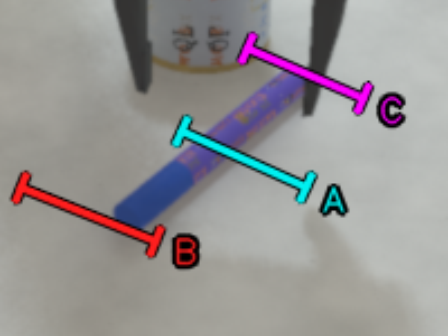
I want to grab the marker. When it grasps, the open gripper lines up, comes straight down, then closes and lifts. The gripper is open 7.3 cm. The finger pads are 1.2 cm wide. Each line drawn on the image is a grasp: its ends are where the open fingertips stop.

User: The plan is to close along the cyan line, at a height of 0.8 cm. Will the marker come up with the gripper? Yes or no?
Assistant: Yes
